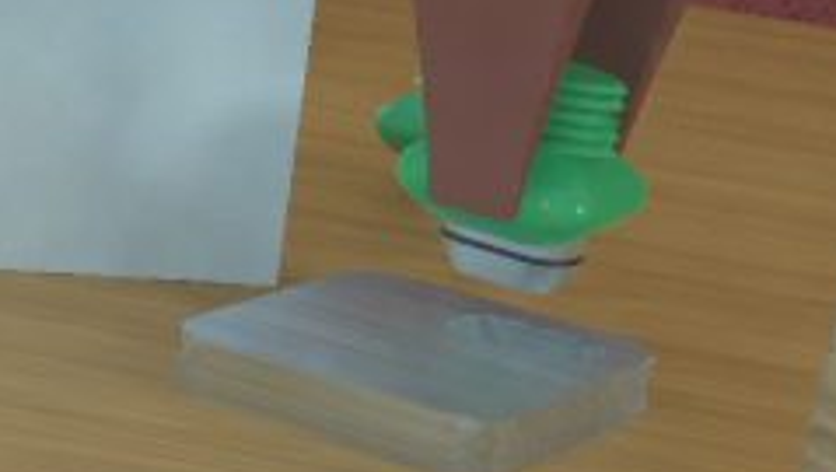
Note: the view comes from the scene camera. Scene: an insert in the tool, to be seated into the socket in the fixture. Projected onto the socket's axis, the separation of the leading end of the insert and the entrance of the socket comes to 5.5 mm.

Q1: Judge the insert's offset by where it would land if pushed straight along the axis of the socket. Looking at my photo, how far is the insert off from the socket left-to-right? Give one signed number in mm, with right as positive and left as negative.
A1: -4.9 mm

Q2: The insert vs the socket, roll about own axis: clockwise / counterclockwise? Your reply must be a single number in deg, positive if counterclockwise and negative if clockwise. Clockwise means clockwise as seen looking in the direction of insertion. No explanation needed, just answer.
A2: -2

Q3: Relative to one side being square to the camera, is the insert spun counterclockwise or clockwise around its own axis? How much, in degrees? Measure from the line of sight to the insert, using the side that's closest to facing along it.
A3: 27 degrees clockwise

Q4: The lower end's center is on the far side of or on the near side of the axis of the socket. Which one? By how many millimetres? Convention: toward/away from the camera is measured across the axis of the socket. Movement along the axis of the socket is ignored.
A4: Hard to tell from this view: somewhere between 13.0 mm to the far side and 23.0 mm to the far side. I'd look again from closer, or from another side.

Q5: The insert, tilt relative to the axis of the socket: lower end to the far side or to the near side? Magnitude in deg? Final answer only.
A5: 3 degrees to the far side

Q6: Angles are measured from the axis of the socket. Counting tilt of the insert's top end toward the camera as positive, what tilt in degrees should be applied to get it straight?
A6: -3°

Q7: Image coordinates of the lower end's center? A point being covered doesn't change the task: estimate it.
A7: [506, 275]

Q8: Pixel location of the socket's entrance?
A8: [526, 337]

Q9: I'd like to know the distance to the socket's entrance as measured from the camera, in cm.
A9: 45.6 cm

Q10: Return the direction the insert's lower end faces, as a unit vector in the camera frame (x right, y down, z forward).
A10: [-0.12, 0.94, 0.32]

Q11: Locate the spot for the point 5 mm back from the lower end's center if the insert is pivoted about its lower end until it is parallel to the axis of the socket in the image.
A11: [511, 248]

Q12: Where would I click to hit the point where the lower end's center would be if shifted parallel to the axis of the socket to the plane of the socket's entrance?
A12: [502, 305]

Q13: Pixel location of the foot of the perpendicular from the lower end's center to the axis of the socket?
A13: [531, 306]
